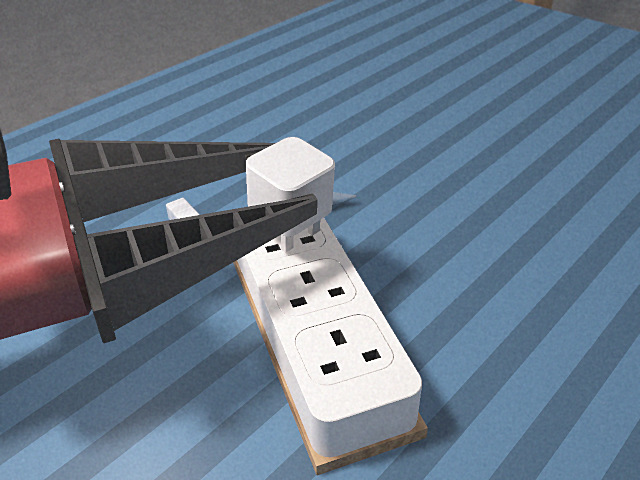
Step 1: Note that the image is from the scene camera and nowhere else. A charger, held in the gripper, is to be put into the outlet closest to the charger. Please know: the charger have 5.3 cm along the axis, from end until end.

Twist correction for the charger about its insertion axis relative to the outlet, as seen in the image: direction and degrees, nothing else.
clockwise 25°
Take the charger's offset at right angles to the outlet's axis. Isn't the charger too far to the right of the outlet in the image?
Yes
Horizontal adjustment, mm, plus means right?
-2.6 mm
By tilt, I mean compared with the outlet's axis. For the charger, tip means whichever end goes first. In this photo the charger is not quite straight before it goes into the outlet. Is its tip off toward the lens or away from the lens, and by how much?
Away from the lens, 4°
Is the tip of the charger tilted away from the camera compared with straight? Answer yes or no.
yes
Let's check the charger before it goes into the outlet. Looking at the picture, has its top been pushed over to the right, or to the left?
Right
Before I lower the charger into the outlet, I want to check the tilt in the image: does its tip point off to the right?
No
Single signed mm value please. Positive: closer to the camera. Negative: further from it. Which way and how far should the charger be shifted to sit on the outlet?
-2.7
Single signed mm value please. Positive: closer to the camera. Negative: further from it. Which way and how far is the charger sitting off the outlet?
2.7
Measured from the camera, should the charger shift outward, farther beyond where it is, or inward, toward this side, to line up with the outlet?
Outward
